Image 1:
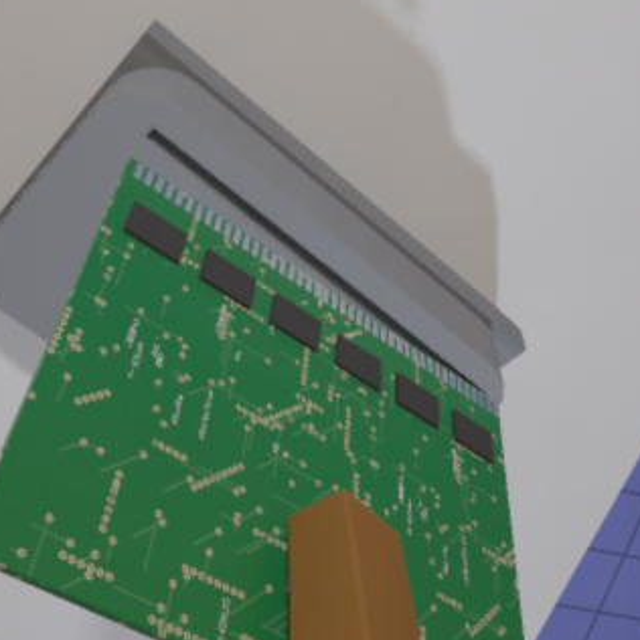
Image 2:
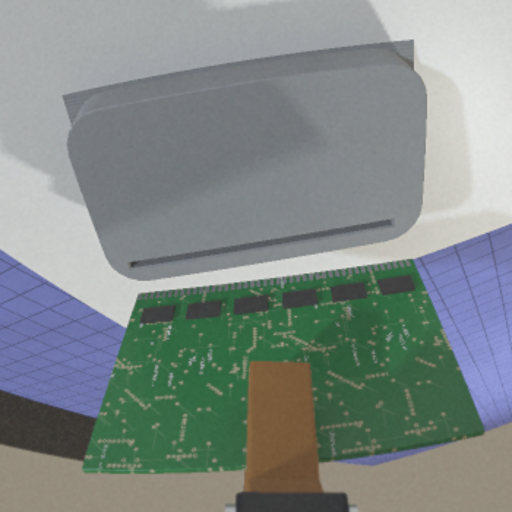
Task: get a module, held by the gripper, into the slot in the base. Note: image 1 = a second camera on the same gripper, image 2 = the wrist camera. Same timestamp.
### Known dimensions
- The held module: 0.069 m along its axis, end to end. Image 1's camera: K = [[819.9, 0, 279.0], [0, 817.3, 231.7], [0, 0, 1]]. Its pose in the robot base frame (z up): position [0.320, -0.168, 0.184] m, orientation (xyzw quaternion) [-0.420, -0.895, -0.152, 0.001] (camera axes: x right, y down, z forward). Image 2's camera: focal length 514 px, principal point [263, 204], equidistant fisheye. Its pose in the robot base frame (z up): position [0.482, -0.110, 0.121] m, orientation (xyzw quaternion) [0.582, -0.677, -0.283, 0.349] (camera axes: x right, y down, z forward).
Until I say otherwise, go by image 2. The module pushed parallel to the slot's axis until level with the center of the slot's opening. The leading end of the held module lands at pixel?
[268, 253]
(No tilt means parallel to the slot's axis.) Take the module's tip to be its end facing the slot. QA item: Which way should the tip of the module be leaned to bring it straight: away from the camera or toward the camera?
The tip should be leaned 9° toward the camera.
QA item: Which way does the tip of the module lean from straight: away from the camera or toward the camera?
The tip leans 9° away from the camera.
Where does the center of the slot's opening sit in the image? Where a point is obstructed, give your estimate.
[261, 245]
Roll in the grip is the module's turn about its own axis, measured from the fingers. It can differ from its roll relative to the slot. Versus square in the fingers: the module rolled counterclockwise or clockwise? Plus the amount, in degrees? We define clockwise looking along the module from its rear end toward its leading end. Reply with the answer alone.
counterclockwise, 12°
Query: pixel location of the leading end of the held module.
[273, 279]
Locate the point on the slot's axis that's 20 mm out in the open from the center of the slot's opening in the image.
[269, 287]
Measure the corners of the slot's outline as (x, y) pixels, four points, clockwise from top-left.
[132, 262], [389, 220], [389, 226], [134, 268]
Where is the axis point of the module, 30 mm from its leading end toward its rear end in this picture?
[275, 344]
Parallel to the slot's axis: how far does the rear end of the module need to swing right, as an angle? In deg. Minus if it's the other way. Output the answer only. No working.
5
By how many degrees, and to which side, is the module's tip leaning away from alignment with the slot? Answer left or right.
5 degrees, right
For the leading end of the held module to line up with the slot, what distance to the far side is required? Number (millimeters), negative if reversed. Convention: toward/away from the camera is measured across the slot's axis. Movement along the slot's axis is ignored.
-3.9
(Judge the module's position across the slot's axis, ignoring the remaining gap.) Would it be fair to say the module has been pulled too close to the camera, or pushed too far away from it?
pushed
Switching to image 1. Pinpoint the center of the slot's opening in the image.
[325, 274]
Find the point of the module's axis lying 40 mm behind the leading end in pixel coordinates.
[312, 486]
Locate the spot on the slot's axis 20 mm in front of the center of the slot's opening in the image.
[321, 335]
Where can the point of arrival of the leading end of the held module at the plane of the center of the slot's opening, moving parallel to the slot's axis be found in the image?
[332, 256]
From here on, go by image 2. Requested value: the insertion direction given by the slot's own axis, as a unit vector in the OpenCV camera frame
[-0.11, -0.55, 0.83]
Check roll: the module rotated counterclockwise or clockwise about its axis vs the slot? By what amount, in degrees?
counterclockwise, 1°
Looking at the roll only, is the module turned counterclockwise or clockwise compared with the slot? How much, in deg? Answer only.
counterclockwise, 1°
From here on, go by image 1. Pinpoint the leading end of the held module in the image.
[330, 293]
